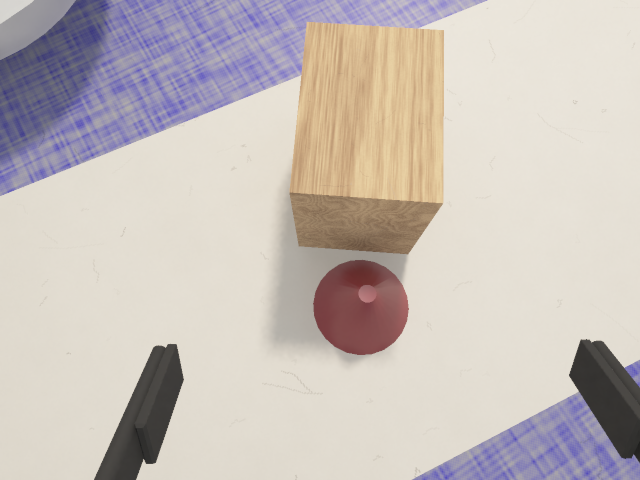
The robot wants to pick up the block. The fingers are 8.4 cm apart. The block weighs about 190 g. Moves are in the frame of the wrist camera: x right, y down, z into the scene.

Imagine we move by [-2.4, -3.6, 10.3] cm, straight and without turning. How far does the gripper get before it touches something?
About 9.5 cm

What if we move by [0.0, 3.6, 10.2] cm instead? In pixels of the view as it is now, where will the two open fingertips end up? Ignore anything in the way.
[250, 384] and [446, 382]

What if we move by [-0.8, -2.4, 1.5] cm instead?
[167, 248] and [510, 244]

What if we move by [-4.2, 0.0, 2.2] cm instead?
[44, 339] and [366, 335]

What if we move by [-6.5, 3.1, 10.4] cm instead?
[102, 372] and [296, 369]

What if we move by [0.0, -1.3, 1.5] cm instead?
[198, 294] and [540, 290]

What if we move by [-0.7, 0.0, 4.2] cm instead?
[199, 325] and [476, 322]
